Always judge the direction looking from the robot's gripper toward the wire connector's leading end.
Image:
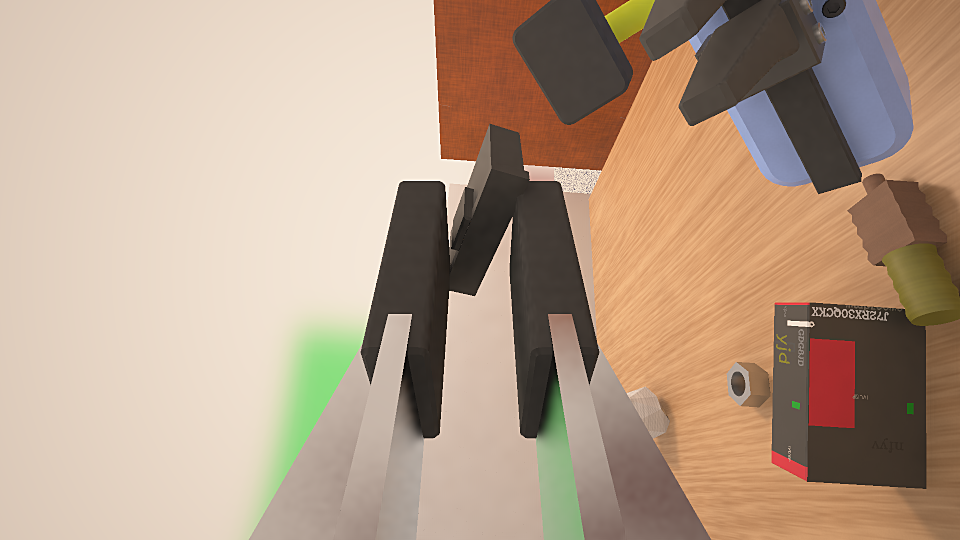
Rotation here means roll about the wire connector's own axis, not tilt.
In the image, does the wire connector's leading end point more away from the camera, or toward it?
away

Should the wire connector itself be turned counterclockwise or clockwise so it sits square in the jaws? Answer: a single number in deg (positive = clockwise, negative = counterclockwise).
-18

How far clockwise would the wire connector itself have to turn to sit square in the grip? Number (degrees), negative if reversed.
-18
